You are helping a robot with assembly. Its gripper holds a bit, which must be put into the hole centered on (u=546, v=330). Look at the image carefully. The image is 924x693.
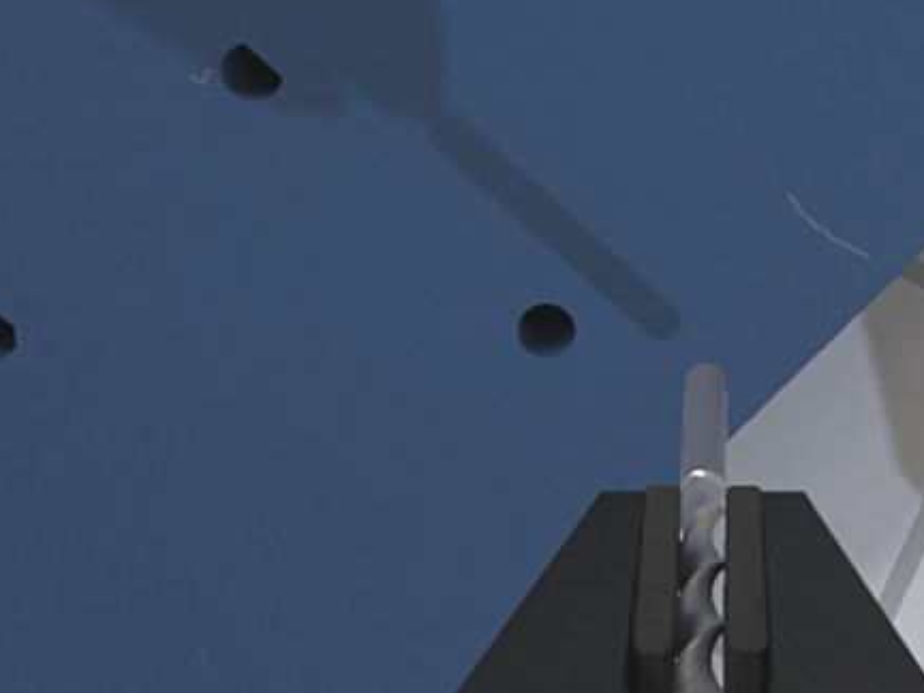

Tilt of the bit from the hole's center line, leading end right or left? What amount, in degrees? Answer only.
2° right
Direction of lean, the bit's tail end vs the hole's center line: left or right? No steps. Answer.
Left
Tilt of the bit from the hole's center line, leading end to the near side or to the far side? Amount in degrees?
1° to the near side
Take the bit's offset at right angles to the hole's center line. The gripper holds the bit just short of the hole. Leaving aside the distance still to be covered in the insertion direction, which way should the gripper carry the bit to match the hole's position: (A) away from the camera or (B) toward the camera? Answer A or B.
B
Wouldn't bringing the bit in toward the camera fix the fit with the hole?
Yes
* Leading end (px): [705, 380]
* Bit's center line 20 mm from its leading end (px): [703, 478]
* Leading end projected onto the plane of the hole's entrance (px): [704, 361]
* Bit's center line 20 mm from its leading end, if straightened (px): [712, 473]
